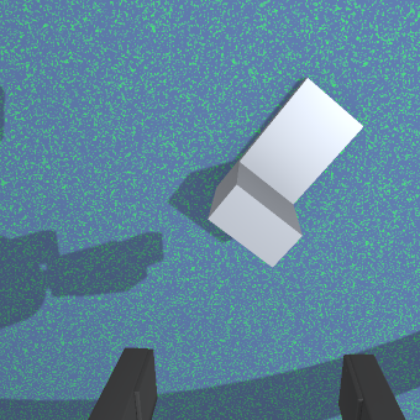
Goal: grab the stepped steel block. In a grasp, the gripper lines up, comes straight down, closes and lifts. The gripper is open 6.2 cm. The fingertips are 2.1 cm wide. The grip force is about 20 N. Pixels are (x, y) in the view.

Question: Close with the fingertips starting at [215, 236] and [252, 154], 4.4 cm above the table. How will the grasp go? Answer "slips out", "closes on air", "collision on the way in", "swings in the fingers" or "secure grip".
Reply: swings in the fingers
